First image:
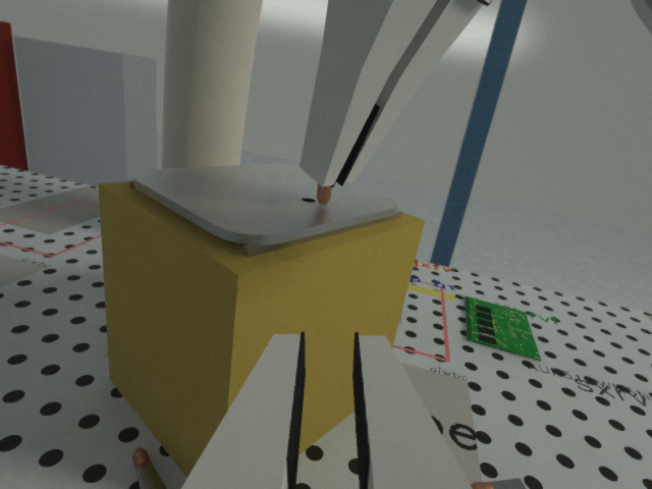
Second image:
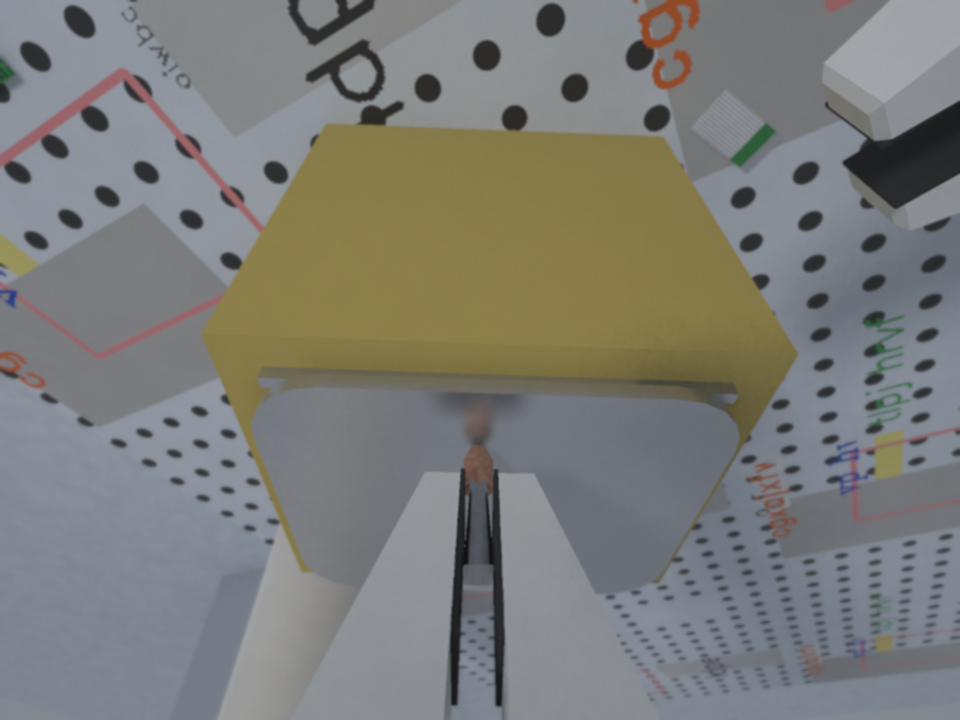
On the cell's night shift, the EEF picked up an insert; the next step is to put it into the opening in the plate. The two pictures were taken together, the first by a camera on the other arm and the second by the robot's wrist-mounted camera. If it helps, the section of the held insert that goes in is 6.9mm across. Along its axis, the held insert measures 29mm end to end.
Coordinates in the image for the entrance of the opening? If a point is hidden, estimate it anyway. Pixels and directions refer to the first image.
[308, 200]

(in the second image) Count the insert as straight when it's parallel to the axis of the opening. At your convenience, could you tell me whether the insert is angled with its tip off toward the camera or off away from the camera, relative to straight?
Toward

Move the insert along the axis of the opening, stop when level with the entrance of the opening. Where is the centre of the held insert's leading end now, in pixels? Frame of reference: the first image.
[322, 205]

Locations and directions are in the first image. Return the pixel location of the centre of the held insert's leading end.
[322, 203]

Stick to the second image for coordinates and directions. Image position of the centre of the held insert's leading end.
[477, 449]

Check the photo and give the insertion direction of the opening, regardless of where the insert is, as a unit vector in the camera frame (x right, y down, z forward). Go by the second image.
[0.02, -0.68, 0.73]

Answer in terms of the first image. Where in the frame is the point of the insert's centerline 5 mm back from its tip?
[323, 193]

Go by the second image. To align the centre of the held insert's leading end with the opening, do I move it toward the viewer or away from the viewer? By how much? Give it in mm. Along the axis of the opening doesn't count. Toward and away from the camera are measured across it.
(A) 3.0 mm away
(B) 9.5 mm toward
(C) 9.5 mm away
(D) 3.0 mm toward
C

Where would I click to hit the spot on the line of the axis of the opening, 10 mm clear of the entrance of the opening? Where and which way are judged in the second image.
[476, 504]

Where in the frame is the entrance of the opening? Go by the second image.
[476, 469]

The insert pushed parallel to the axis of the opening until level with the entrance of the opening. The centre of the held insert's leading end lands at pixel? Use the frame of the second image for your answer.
[478, 445]

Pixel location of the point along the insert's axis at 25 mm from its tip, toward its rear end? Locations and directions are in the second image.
[478, 553]

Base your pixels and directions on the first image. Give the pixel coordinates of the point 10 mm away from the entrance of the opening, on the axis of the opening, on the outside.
[311, 180]

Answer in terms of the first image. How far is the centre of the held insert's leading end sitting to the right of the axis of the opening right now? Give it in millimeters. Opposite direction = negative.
7.2

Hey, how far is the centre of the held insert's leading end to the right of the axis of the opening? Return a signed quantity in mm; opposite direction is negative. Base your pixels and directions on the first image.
7.2
